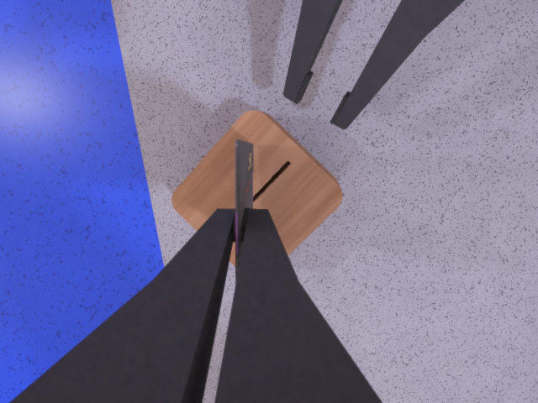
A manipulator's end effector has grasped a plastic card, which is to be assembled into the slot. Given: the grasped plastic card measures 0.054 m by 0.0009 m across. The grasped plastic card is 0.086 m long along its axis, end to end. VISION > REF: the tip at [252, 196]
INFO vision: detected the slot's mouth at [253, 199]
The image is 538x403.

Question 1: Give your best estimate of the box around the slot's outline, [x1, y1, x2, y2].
[217, 160, 290, 236]
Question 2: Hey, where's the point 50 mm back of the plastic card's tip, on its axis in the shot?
[245, 212]
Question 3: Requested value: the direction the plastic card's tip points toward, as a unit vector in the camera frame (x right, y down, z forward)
[0.03, -0.13, 0.99]
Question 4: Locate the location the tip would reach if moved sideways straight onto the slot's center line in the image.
[251, 201]
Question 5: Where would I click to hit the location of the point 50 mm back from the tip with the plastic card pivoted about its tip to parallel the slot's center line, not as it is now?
[232, 218]
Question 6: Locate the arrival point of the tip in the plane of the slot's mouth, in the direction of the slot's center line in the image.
[253, 195]
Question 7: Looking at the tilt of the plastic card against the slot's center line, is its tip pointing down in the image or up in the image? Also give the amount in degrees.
Down, 3°
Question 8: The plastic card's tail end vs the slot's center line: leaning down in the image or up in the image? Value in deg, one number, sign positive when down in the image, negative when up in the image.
-3
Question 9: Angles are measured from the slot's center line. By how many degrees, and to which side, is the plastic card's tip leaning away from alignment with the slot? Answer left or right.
6 degrees, left
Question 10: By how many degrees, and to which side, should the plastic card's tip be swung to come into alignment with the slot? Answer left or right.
6 degrees, right
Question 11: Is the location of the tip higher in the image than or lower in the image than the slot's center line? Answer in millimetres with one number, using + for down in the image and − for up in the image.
-2.3
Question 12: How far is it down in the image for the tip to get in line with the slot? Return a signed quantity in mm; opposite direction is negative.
2.3
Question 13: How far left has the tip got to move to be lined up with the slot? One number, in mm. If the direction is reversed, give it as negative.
0.2
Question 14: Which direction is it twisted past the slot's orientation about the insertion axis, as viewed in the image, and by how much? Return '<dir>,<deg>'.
counterclockwise,43
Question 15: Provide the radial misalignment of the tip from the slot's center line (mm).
2.3 mm
